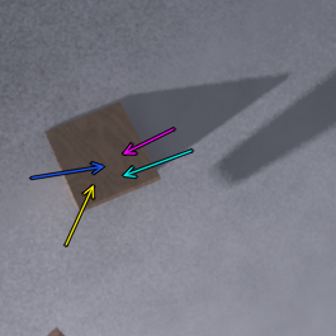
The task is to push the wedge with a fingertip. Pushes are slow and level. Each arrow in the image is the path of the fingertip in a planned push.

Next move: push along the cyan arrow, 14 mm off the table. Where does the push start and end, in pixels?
From (191, 150) to (124, 175)

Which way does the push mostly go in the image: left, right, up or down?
left

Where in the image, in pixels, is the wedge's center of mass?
(104, 165)

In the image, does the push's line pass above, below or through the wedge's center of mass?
Below it

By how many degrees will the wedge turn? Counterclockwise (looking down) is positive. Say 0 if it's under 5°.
-11
